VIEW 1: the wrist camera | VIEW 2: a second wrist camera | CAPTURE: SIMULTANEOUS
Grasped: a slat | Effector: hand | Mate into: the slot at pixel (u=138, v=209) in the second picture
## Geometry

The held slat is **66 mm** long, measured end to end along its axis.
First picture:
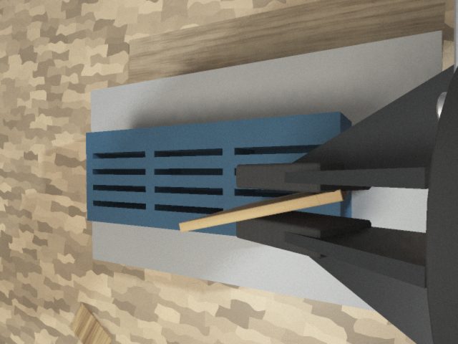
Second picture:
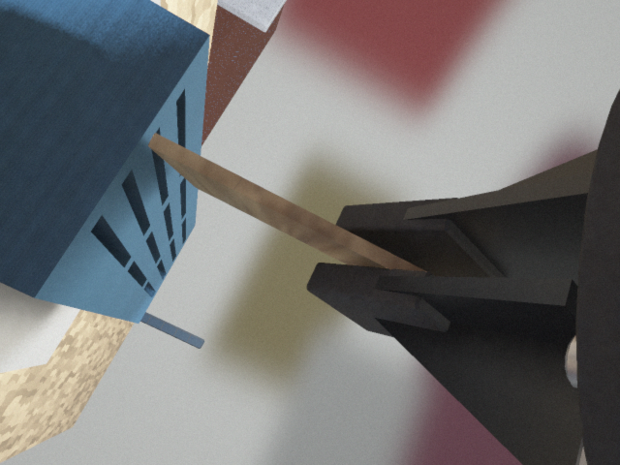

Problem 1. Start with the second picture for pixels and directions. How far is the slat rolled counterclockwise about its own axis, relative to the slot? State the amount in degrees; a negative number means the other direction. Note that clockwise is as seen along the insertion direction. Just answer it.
14
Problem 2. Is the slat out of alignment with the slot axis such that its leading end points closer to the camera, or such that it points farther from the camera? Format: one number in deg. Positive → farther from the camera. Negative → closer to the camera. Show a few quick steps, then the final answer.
If it were straight, the slat would be seen about 79° from end-on
It's seen about 74° from end-on
Its tail end leans 79 - 74 = 5° closer to the camera, so its leading end points farther from the camera
Final answer: 5
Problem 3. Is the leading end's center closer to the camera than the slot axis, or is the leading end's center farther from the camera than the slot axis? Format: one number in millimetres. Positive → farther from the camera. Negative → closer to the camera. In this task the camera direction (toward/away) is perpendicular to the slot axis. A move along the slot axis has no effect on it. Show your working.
The second picture: leading end at (179, 166), slot at (138, 209)
The first picture: leading end at (298, 195), slot at (277, 171)
Let g be the gap along the axis, d the offset away from the second picture's camera, and s the offset downward in the second picture
s ≈ -13.4 mm
In the second picture it looks 3.0 mm out along the axis: 0.98 g + 0.21 d + 0.01 s = 3.0
In the first picture it looks -9.0 mm out along the axis: 0.33 g + 0.92 d + 0.2 s = -9.0
Solving: g = 5.1 mm, d = -8.7 mm
Final answer: -8.7
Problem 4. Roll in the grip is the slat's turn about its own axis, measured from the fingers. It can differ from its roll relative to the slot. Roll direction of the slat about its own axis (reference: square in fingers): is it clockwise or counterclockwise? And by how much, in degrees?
counterclockwise, 14 deg
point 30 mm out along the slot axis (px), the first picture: (252, 172)
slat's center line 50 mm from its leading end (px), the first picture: (269, 206)
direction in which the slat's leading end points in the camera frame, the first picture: [0.38, 0.00, 0.92]
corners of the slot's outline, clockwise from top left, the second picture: (131, 169), (150, 225), (143, 236), (121, 184)
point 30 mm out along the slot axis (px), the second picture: (248, 265)
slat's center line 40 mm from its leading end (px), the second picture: (335, 245)
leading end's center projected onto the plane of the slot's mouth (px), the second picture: (158, 155)
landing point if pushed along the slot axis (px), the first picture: (301, 194)
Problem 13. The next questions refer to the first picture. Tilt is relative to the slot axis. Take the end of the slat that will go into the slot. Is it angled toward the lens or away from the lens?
Away from the lens
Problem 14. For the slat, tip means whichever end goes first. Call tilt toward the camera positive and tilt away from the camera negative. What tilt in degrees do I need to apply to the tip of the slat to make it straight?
+6°
